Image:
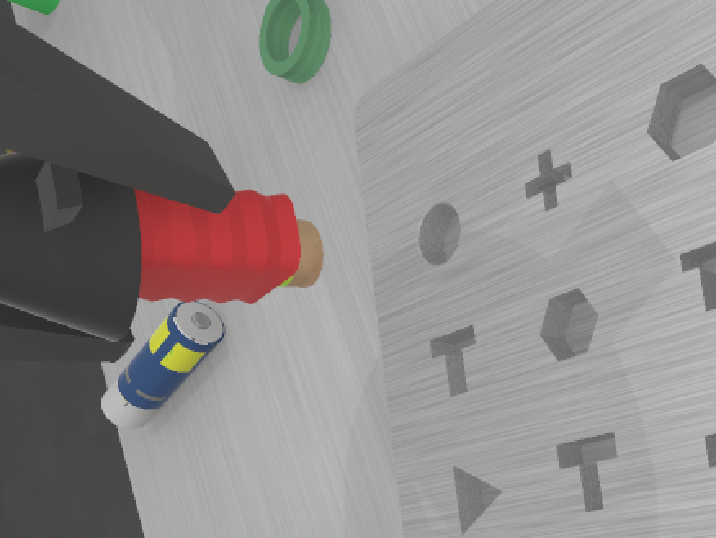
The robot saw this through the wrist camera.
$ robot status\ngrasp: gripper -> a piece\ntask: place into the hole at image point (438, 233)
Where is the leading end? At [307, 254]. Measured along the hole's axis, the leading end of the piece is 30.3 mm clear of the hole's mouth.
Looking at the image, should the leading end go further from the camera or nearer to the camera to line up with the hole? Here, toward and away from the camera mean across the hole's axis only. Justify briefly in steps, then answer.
Leading end at [307, 254], hole at [438, 233]
Gap along the axis ≈ 30.3 mm
Pushed straight in, it lands at [446, 284]
Its miss has a component of 17.8 px nearer to the camera
Scale that way ≈ 3.6 px/mm
Offset = 17.8 / 3.6 = 4.9 mm
Answer: Further
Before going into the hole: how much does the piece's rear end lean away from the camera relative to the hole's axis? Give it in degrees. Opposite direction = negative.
5
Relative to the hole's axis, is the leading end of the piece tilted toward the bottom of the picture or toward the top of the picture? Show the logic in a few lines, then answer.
Leading end at [307, 254]
30 mm back along its center line: [100, 239]
If it were straight, that would be at [109, 211]
The difference has a component of 30.5 px toward the bottom of the picture
At about 7.63 px/mm, that's 30.5 / 7.63 = 4.0 mm
Its rear end leans asin(4.0 / 30) = 8° that way, so its leading end points toward the top of the picture
Answer: Up
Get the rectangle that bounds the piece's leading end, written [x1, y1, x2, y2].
[292, 221, 323, 285]
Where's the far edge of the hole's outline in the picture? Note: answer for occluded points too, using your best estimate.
[418, 229]
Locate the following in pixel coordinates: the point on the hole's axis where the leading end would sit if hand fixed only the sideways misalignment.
[299, 195]
